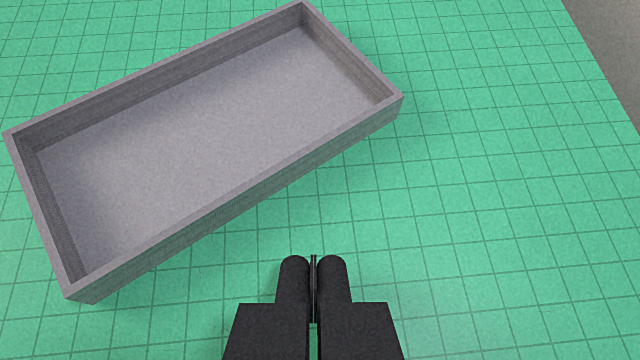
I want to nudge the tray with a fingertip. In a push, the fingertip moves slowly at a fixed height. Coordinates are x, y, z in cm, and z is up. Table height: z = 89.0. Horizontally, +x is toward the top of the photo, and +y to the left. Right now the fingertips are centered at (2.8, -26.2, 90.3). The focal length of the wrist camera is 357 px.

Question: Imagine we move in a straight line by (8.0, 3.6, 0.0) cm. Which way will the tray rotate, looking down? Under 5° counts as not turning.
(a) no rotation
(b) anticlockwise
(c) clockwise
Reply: b

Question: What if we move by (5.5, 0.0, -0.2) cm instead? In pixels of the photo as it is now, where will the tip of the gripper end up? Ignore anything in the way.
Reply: (314, 165)
